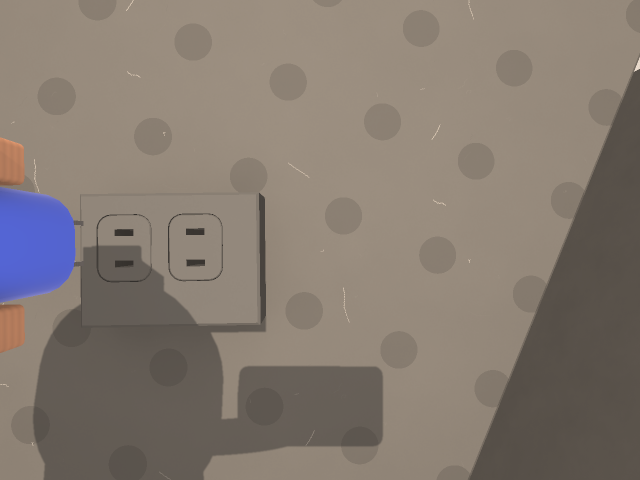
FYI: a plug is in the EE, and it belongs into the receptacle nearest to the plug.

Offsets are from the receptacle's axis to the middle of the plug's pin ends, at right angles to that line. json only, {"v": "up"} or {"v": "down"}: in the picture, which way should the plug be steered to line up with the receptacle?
{"v": "down"}

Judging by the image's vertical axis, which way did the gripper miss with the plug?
Up

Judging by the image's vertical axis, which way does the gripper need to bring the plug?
Down
